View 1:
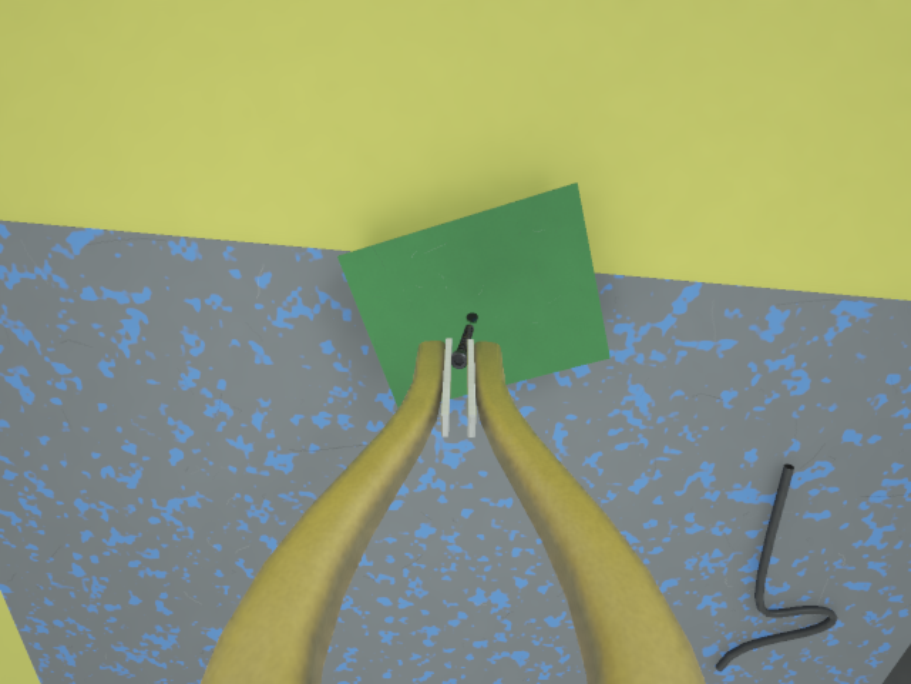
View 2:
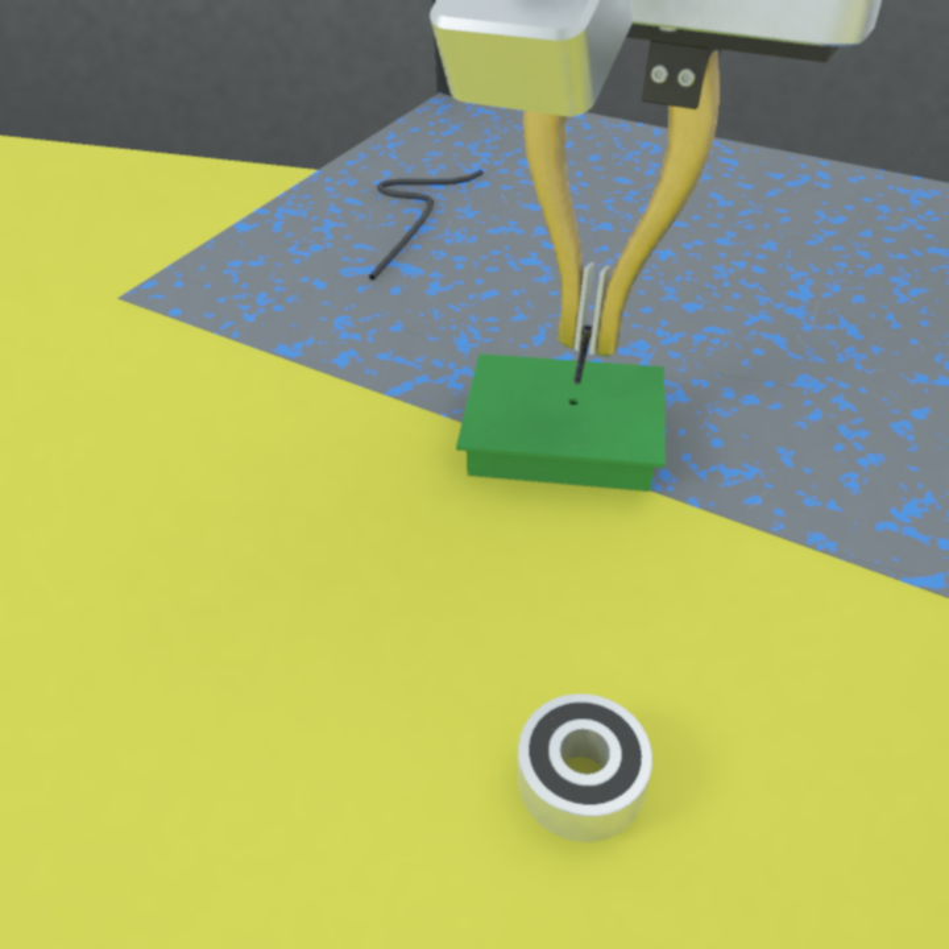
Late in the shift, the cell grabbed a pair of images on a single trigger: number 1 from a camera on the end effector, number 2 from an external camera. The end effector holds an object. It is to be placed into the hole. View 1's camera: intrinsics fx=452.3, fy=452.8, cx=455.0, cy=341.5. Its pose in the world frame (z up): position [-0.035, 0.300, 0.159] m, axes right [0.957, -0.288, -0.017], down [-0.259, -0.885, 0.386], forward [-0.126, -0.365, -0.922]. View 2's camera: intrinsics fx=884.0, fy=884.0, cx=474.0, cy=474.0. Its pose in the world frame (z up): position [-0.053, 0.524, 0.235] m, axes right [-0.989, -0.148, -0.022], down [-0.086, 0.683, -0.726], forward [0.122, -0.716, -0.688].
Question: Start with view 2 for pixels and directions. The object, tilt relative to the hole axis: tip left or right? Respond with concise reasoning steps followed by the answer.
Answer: Tip at (577, 381)
20 mm back along its center line: (585, 341)
If it were straight, that would be at (580, 338)
The difference has a component of 5.6 px right
At about 2.74 px/mm, that's 5.6 / 2.74 = 2.0 mm
Its tail end leans asin(2.0 / 20) = 6° that way, so its tip points left
Answer: Left

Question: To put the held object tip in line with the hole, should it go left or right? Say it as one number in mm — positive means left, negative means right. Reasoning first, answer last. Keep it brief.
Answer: Tip at (577, 381), hole at (573, 401)
Gap along the axis ≈ 10.3 mm
Pushed straight in, it lands at (575, 402)
Its miss has a component of 2.2 px right
Scale that way ≈ 2.56 px/mm
Offset = 2.2 / 2.56 = 0.9 mm
Answer: 0.9

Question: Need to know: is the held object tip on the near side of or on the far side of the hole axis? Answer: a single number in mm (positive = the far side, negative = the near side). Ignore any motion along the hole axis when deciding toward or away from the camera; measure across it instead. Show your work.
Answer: View 2: tip at (577, 381), hole at (573, 401)
View 1: tip at (469, 328), hole at (472, 318)
Let g be the gap along the axis, d the offset away from view 2's camera, and s the offset to the right in view 2
s ≈ 0.9 mm
In view 2 it looks 7.7 mm out along the axis: 0.78 g + 0.62 d = 7.7
In view 1 it looks 3.1 mm out along the axis: 0.34 g + 0.91 d + 0.24 s = 3.1
Solving: g = 10.5 mm, d = -0.7 mm
Answer: -0.7
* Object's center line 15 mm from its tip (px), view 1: (463, 345)
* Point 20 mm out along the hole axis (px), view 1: (473, 341)
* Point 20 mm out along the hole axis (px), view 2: (576, 360)
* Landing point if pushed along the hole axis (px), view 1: (469, 317)

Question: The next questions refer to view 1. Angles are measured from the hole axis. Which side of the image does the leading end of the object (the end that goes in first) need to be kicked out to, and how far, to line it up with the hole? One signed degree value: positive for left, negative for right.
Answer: 7°
